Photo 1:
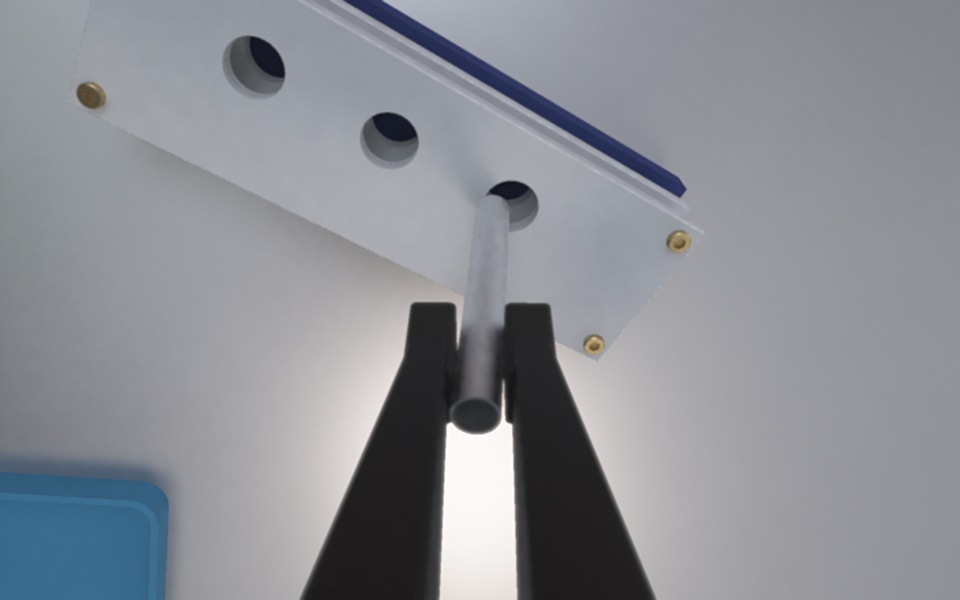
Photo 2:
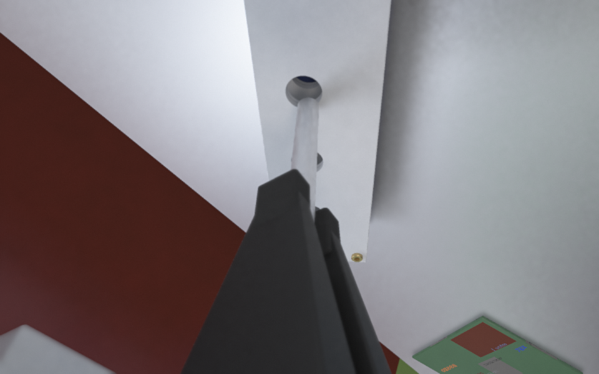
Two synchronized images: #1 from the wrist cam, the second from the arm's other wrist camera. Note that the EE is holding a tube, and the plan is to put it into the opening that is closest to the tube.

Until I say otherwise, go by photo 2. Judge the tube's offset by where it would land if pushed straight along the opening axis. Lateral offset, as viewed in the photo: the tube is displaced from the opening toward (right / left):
Right

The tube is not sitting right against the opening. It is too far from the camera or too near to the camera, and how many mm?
Too far from the camera, by 4.1 mm.

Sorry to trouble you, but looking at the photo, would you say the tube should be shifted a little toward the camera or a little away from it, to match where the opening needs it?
toward

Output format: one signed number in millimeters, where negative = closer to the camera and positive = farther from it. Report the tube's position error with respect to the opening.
4.1

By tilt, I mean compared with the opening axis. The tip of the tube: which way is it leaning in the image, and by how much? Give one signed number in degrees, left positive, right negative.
3°
